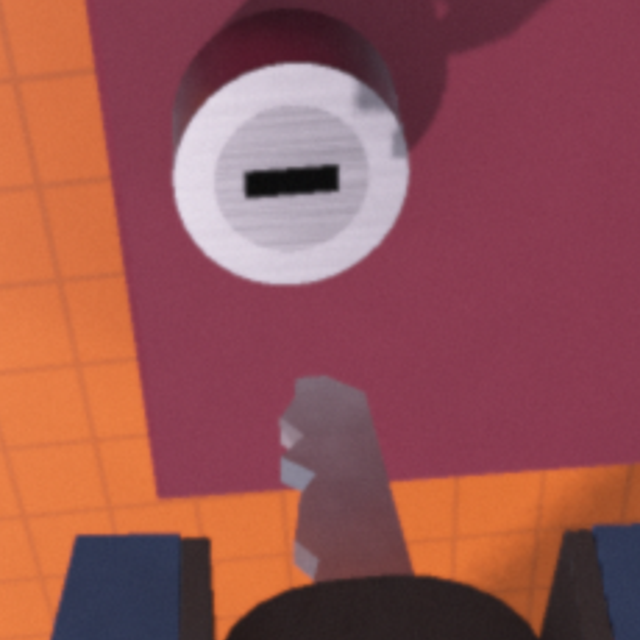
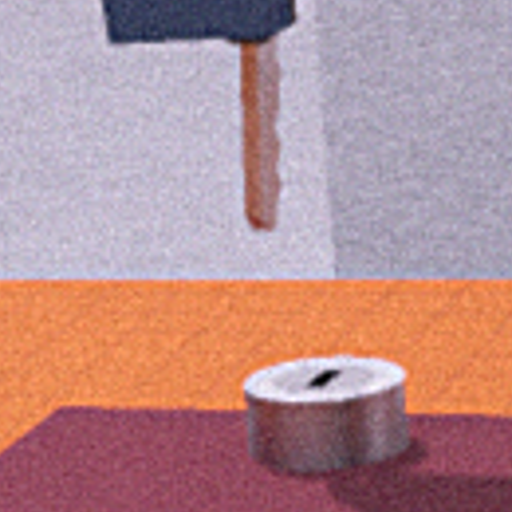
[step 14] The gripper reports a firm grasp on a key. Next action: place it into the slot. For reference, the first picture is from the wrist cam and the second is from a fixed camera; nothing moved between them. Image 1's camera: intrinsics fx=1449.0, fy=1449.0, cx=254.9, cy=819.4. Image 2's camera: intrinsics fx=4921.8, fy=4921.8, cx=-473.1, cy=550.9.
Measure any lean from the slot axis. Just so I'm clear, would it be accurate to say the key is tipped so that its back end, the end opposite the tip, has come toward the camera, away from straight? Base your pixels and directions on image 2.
Yes

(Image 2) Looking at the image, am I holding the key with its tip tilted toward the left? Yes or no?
Yes

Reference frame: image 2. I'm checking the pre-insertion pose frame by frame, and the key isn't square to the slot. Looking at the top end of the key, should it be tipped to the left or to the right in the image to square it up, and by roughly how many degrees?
To the left, about 3°

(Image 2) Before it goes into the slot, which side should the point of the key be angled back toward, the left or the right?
It should be angled back toward the right.

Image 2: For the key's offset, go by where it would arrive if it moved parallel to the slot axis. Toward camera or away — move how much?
2 mm toward the camera.

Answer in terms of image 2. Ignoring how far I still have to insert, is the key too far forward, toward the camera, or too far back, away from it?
It's too far back.

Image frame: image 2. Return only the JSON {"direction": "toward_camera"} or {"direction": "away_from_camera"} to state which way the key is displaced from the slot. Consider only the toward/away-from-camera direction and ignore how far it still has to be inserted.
{"direction": "away_from_camera"}

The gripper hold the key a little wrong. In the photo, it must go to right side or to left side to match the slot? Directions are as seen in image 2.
Right side

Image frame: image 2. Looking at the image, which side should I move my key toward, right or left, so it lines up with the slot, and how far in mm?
Right, 6 mm

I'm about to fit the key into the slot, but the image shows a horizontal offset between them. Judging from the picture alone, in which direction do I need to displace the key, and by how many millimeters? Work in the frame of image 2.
Right, 6 mm.
